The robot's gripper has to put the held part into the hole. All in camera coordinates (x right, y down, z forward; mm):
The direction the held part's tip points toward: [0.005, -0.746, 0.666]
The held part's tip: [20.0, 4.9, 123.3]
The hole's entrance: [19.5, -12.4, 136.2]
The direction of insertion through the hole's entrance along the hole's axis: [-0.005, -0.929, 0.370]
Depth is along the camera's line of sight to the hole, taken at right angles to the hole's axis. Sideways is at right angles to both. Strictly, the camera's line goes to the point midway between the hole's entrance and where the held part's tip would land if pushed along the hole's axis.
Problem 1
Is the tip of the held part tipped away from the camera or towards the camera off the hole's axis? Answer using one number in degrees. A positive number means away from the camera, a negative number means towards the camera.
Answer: +20
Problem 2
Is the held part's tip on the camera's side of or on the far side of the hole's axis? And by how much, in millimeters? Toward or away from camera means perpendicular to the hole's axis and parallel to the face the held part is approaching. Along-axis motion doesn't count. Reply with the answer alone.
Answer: camera's side, 5.5 mm
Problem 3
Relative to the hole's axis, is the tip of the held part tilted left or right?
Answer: left
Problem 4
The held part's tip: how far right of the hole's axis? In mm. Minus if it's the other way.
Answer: +1.4
